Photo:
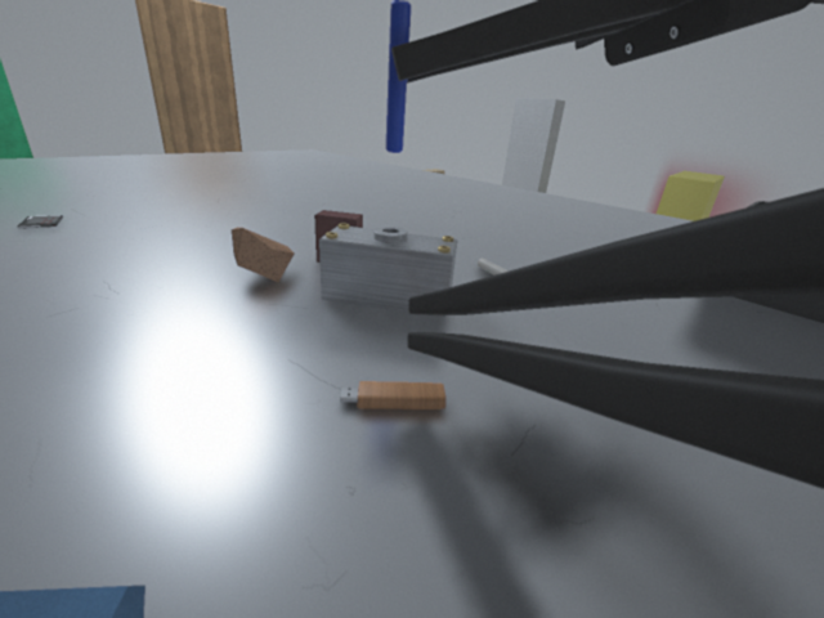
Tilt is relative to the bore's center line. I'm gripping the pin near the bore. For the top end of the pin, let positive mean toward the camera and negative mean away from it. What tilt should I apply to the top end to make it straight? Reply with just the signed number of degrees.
-6

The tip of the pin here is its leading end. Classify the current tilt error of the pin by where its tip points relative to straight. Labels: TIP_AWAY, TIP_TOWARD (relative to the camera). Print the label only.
TIP_AWAY
